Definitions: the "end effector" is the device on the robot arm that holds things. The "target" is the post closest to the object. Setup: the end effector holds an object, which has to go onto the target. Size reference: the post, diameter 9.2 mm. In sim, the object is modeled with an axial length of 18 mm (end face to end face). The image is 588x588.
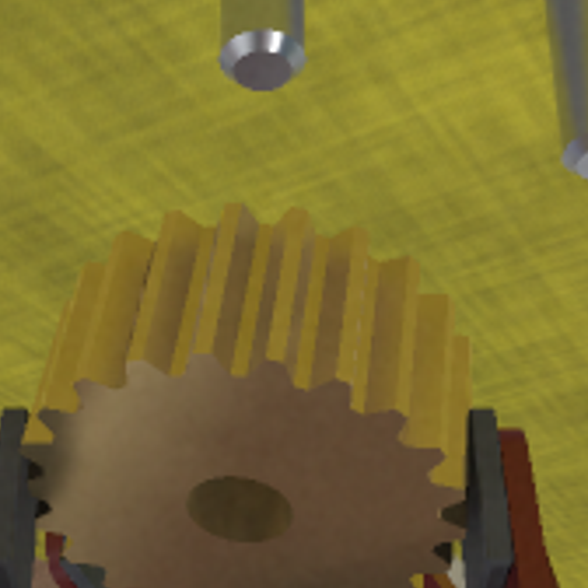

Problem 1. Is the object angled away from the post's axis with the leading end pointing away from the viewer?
yes
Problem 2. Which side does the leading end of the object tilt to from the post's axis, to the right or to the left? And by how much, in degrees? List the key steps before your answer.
Leading end at (264, 363)
10 mm back along its center line: (251, 443)
If it were straight, that would be at (265, 457)
The difference has a component of 14.0 px to the left
At about 10.82 px/mm, that's 14.0 / 10.82 = 1.3 mm
Its tail end leans asin(1.3 / 10) = 7° that way, so its leading end points to the right
=> 7° right
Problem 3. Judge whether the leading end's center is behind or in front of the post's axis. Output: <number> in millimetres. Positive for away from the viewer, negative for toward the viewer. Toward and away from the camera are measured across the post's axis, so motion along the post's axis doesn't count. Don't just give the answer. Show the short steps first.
Leading end at (264, 363), post at (262, 71)
Gap along the axis ≈ 34.4 mm
Pushed straight on, it lands at (263, 81)
Its miss has a component of 10.2 px away from the viewer
Scale that way ≈ 6.41 px/mm
Offset = 10.2 / 6.41 = 1.6 mm
=> +1.6
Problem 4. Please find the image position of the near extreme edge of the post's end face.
(262, 50)
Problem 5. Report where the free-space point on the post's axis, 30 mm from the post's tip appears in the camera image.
(263, 316)
